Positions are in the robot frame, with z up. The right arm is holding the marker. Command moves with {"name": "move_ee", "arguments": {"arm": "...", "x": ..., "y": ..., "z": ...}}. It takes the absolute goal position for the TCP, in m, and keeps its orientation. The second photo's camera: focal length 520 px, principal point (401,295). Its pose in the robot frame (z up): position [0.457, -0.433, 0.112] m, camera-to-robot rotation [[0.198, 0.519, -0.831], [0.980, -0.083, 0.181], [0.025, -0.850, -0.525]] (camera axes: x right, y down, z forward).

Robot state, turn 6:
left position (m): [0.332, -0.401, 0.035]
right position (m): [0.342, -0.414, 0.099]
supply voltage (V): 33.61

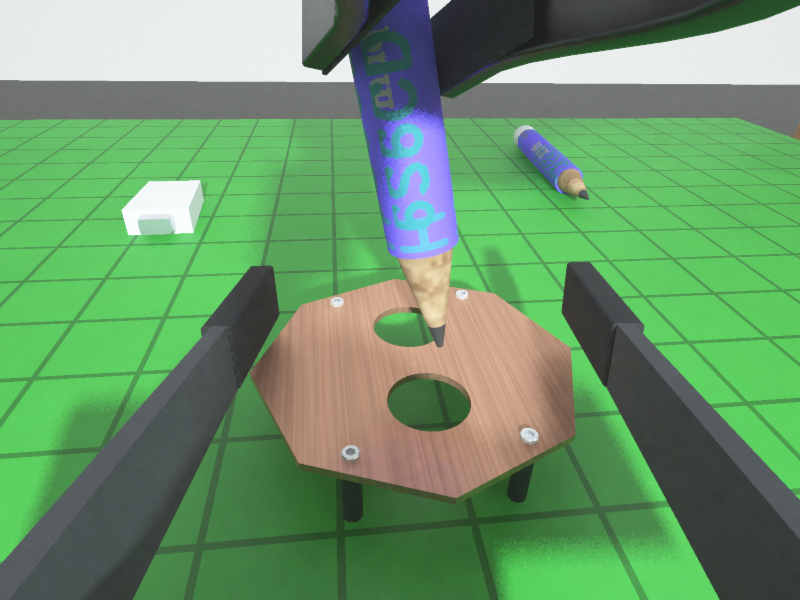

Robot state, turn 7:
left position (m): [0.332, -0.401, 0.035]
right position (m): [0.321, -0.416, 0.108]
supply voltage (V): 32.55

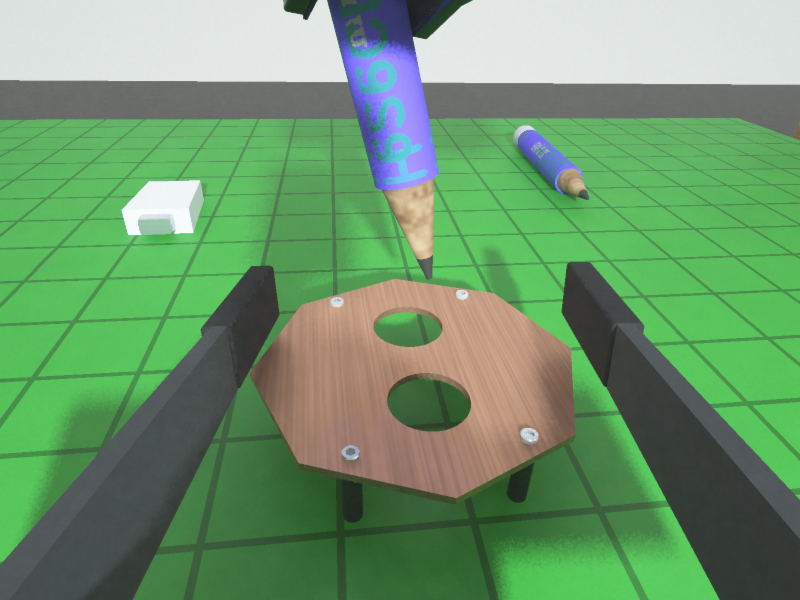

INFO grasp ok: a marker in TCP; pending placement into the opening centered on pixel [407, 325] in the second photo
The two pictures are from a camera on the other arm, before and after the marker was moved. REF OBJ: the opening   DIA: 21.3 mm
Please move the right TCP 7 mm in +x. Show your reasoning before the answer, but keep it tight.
Now at [0.321, -0.416, 0.108]
Move by [0.007, 0.000, 0.000]
x: 0.321 + 0.007 = 0.328
y: -0.416 + 0.000 = -0.416
z: 0.108 + 0.000 = 0.108
Answer: {"name": "move_ee", "arguments": {"arm": "right", "x": 0.328, "y": -0.416, "z": 0.108}}
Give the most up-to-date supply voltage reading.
32.55 V
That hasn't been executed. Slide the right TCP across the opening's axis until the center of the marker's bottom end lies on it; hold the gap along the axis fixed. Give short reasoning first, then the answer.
Now at [0.321, -0.416, 0.108]
Move by [-0.002, -0.005, 0.000]
x: 0.321 - 0.002 = 0.319
y: -0.416 - 0.005 = -0.421
z: 0.108 + 0.000 = 0.108
Answer: {"name": "move_ee", "arguments": {"arm": "right", "x": 0.319, "y": -0.421, "z": 0.108}}
